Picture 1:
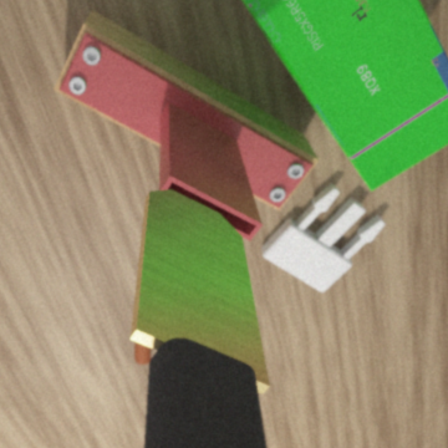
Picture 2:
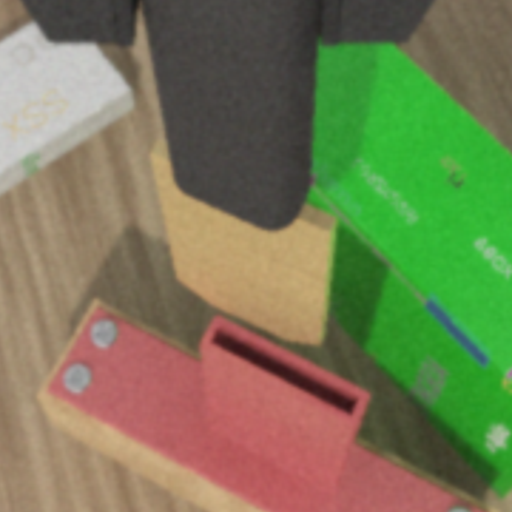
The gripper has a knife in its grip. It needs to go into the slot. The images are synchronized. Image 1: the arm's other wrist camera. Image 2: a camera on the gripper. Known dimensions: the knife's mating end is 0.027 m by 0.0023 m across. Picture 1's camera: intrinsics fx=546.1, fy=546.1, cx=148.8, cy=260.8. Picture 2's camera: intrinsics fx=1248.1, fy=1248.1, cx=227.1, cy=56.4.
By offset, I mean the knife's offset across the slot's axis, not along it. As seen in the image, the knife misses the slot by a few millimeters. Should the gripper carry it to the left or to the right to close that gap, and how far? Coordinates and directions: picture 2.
To the right, 6.3 mm
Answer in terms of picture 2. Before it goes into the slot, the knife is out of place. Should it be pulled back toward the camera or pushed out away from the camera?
Pulled back
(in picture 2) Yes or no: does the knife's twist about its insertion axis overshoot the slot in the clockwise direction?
No
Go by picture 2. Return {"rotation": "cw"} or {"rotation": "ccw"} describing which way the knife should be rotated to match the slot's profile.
{"rotation": "cw"}
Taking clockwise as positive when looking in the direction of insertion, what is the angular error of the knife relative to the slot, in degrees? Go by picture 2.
-1.6°
